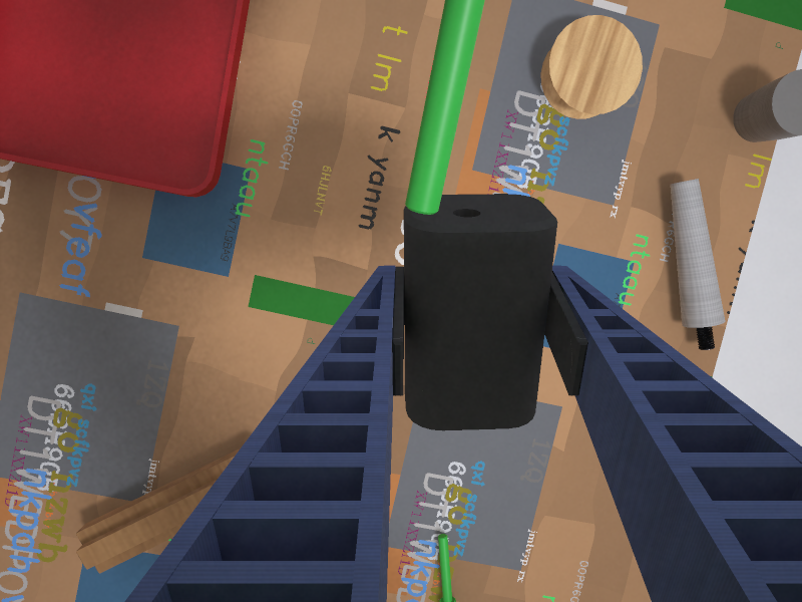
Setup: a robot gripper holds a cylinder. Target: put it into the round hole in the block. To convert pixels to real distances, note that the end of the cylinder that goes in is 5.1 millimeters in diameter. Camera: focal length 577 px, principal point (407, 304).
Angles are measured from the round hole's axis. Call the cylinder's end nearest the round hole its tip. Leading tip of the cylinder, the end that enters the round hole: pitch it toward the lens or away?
Away
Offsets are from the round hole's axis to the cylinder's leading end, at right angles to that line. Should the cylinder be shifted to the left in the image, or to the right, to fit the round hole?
It should be shifted to the right.
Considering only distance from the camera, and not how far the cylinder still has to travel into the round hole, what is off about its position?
It is too close to the camera
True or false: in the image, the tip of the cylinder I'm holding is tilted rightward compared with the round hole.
False
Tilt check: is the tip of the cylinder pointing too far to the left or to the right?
left
